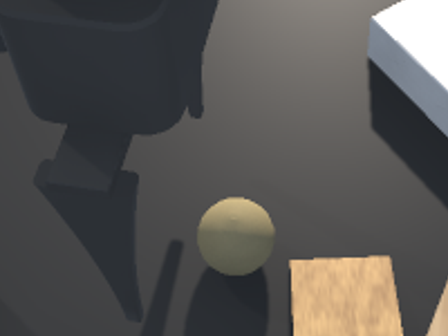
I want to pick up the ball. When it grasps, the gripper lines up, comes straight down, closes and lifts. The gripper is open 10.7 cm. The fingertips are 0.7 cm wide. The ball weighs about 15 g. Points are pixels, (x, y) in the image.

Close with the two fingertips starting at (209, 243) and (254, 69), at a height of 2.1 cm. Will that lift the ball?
No.
